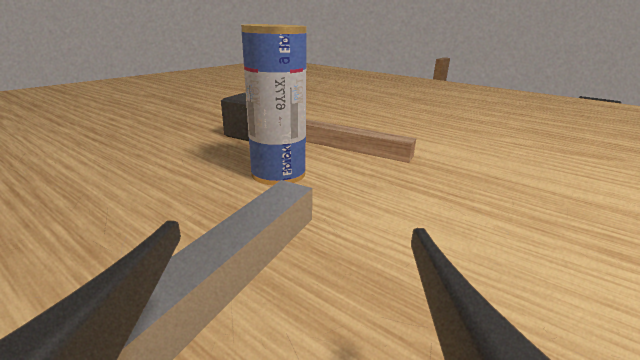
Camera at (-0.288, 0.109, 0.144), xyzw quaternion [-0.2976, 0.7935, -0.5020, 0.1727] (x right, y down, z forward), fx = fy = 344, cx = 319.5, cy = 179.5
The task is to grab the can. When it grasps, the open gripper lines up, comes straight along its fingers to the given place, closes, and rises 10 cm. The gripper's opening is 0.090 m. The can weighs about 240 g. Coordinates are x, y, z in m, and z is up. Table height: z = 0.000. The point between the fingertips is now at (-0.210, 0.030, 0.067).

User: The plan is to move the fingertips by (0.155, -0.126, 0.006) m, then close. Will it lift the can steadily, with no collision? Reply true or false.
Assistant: true

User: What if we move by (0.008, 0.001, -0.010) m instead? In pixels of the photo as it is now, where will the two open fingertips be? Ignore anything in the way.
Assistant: (172, 242) and (390, 248)

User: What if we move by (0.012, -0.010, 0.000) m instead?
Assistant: (186, 209) and (396, 215)

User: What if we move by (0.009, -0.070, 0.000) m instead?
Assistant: (290, 169) and (455, 174)

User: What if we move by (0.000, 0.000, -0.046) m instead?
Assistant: (195, 315) and (397, 321)
